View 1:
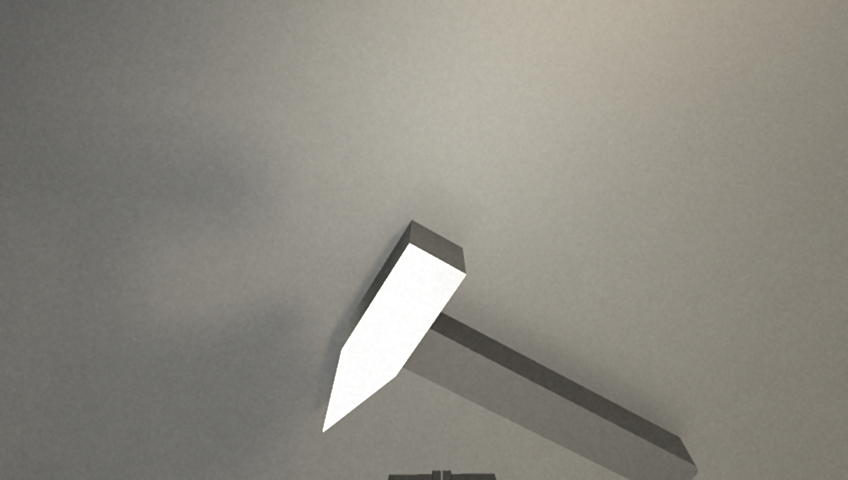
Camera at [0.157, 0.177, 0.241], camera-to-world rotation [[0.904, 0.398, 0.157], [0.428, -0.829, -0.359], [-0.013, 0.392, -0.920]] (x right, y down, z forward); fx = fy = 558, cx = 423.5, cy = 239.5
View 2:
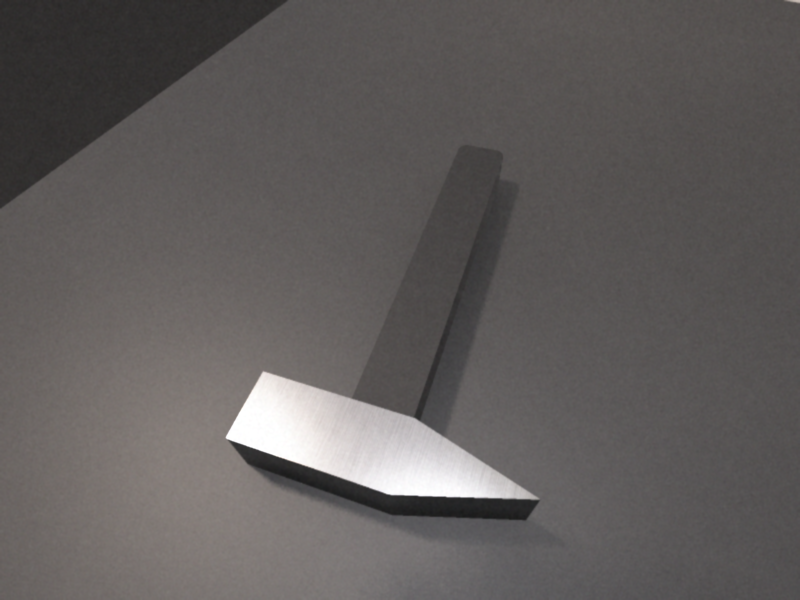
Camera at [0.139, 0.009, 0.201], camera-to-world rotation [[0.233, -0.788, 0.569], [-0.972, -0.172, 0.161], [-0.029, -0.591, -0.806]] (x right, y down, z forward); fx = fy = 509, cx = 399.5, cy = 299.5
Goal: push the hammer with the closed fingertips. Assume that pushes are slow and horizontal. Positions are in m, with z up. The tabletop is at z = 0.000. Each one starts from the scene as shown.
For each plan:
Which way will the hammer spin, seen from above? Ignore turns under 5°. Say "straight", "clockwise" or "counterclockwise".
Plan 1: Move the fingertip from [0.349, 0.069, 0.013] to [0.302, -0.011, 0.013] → clockwise
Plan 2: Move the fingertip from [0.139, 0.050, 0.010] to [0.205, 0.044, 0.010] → straight
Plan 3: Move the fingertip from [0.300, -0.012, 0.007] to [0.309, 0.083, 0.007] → counterclockwise
